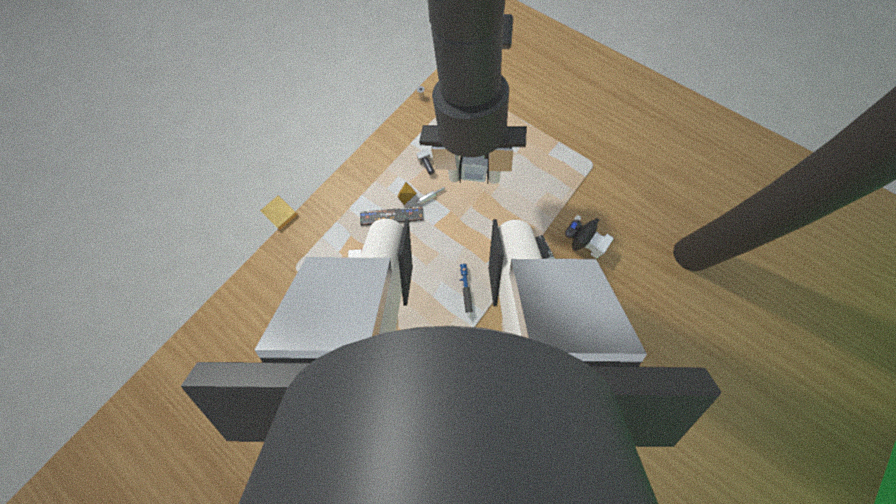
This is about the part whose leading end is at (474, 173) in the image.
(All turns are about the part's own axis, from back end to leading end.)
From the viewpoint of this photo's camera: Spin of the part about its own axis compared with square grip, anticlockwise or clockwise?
clockwise
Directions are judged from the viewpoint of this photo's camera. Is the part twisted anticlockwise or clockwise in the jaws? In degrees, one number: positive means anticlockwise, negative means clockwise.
-6
